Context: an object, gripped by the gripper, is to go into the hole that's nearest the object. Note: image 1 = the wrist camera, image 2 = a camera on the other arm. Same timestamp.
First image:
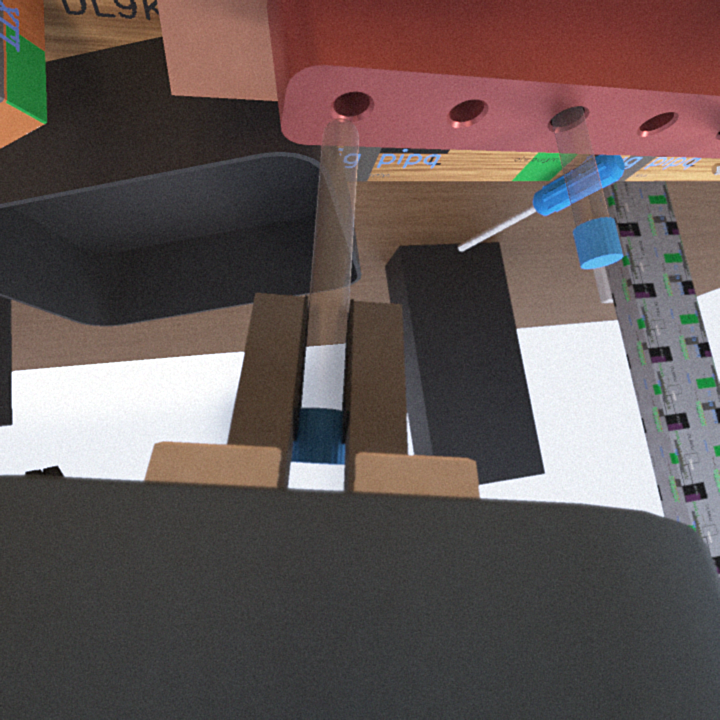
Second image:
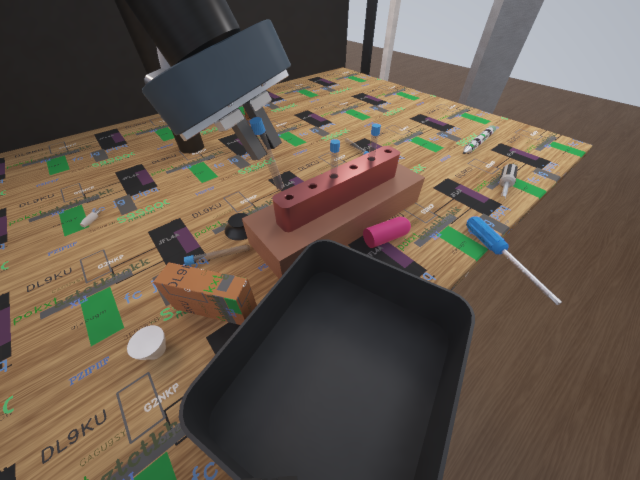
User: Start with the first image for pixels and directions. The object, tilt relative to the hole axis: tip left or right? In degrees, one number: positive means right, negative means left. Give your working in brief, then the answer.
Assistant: Tip at (341, 123)
50 mm back along its center line: (327, 326)
If it were straight, that would be at (371, 328)
The difference has a component of 42.8 px left
At about 4.66 px/mm, that's 42.8 / 4.66 = 9.2 mm
Its back end leans asin(9.2 / 50) = 11° that way, so its tip points right
=> 11

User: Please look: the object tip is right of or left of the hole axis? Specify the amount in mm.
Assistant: 3.0 mm left

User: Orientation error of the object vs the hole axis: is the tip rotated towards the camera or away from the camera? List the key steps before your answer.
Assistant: If it were straight, the object would be seen about 54° from end-on
It's seen about 51° from end-on
Its back end leans 54 - 51 = 3° towards the camera, so its tip points away from the camera
=> Away

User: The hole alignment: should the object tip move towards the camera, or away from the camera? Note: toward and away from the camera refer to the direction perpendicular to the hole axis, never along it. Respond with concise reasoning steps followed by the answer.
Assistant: The first image: tip at (341, 123), hole at (352, 107)
The second image: tip at (280, 188), hole at (289, 196)
Let g be the gap along the axis, d the offset away from the first image's camera, and s the offset to the right in the first image
s ≈ -3.0 mm
In the first image it looks 2.8 mm out along the axis: 0.8 g + 0.6 d + 0.01 s = 2.8
In the second image it looks 9.1 mm out along the axis: 0.8 g - 0.4 d + 0.45 s = 9.1
Solving: g = 9.3 mm, d = -7.6 mm
=> Away
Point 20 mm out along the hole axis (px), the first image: (363, 179)
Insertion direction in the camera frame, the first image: [-0.14, -0.98, 0.18]
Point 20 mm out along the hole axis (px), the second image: (287, 181)
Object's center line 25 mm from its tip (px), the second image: (274, 170)
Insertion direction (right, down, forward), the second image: [0.00, 0.69, 0.73]
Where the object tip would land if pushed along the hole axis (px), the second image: (281, 195)
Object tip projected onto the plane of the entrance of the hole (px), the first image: (336, 88)

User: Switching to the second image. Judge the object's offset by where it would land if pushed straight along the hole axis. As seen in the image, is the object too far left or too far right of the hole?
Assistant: Too far left

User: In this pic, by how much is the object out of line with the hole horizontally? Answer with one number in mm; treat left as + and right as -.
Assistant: +7.8 mm
